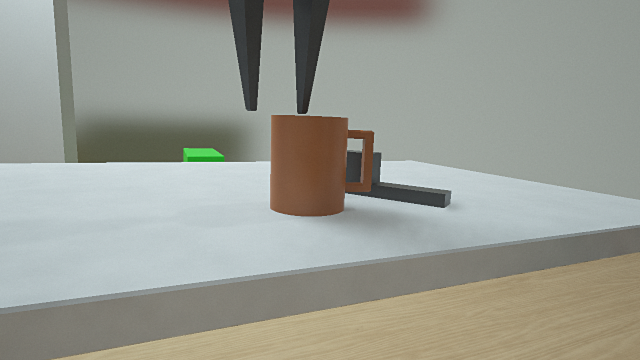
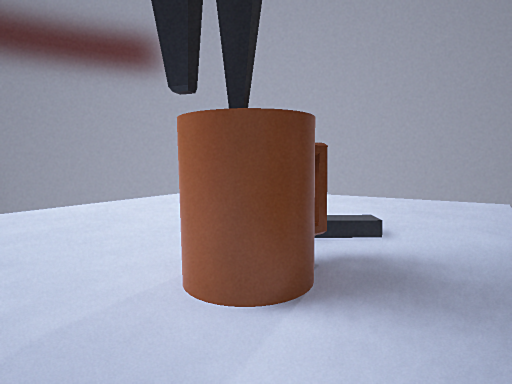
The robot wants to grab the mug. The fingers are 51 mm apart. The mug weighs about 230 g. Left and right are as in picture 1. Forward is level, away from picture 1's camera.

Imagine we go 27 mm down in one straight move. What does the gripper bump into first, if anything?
Nothing
